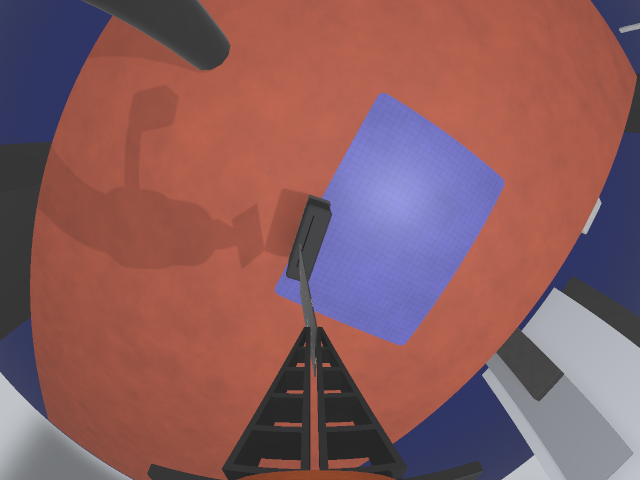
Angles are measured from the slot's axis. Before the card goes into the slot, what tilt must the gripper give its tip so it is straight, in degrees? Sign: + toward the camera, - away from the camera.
-14.8°
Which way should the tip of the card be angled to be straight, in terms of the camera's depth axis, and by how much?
Away from the camera, 14.8°
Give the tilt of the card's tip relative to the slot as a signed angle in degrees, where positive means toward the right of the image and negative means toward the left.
-10.0°
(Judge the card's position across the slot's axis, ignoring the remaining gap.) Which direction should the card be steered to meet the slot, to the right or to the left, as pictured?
It should be steered to the right.
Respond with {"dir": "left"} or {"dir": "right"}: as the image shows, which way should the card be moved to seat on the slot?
{"dir": "right"}
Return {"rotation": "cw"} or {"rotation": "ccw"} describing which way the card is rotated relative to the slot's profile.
{"rotation": "ccw"}
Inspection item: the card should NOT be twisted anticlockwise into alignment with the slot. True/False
True
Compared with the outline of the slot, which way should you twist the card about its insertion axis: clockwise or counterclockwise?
Twist it clockwise.
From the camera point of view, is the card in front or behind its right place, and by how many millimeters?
Behind, 12.0 mm
